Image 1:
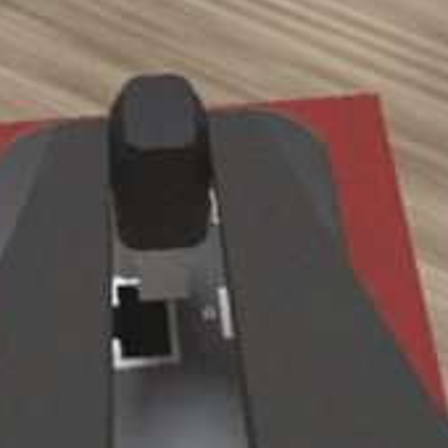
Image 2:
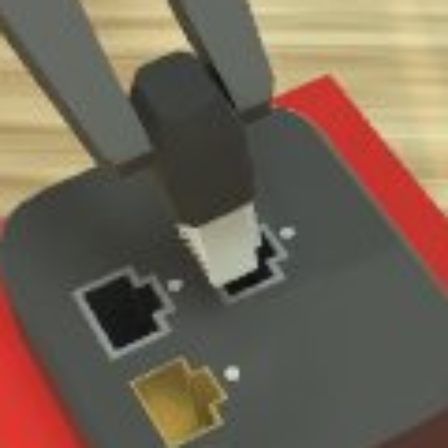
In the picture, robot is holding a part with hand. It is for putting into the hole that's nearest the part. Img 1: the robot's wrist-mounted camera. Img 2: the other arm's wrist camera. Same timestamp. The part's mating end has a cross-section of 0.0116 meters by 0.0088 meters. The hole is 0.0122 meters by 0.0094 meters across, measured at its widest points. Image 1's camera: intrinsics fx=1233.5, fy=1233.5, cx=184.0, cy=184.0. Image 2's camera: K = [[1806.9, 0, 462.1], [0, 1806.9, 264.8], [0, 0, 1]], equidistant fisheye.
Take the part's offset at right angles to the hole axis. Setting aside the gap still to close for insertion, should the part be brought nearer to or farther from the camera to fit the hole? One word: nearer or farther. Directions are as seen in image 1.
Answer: nearer
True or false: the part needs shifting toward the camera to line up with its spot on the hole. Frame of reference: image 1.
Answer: True
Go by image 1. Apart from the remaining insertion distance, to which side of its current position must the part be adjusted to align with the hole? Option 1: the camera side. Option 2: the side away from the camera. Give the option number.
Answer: 1
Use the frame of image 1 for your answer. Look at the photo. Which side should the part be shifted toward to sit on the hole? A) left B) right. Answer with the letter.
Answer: A
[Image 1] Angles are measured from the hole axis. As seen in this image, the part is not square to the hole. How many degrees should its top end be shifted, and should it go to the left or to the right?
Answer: 2 degrees, to the left
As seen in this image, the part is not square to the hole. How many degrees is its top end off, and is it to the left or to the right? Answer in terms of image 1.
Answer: 2 degrees, to the right
